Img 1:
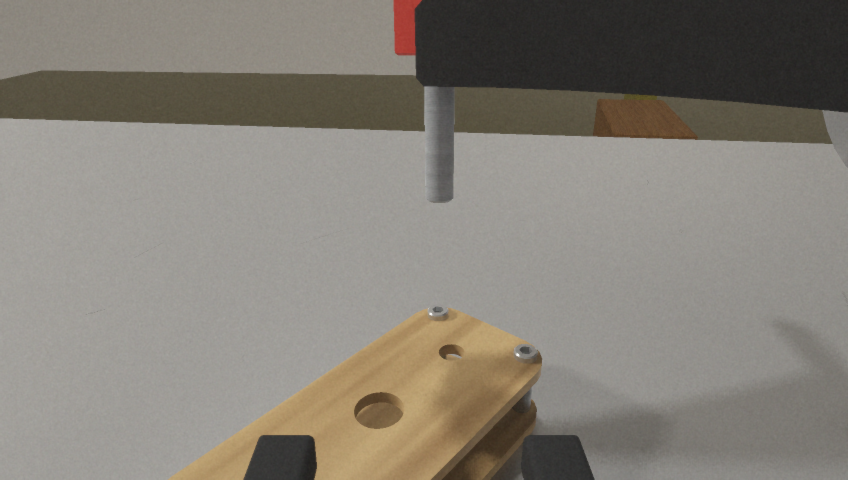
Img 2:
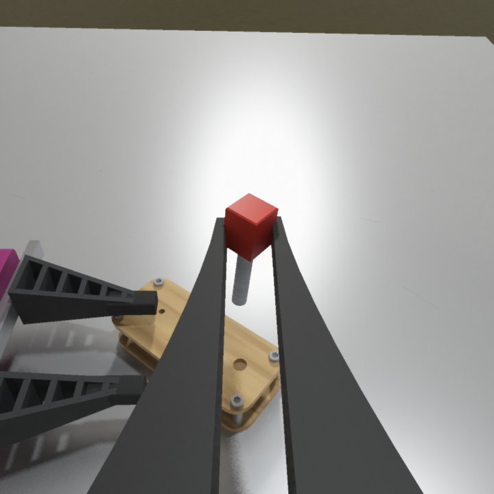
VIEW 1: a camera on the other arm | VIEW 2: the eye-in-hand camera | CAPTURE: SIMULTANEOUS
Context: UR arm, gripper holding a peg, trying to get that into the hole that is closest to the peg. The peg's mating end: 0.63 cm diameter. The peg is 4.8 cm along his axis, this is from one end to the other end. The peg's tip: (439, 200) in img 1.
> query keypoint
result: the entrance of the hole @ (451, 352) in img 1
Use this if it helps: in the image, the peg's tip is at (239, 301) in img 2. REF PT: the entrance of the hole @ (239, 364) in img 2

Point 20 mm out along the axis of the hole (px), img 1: (452, 286)
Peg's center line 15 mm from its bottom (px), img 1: (439, 132)
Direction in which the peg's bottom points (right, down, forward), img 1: [0.01, 0.94, 0.34]
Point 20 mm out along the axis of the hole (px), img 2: (238, 339)
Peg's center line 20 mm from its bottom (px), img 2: (244, 266)
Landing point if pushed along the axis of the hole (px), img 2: (241, 359)
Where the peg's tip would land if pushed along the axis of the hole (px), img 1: (439, 350)
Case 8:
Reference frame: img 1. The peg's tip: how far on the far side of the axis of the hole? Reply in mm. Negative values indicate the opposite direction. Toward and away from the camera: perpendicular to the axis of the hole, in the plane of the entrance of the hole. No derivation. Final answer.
0.8
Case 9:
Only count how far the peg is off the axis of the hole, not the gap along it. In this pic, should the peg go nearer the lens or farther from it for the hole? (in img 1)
Nearer
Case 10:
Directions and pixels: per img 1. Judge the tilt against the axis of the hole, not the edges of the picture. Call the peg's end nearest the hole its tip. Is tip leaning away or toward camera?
toward
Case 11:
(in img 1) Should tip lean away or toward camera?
away
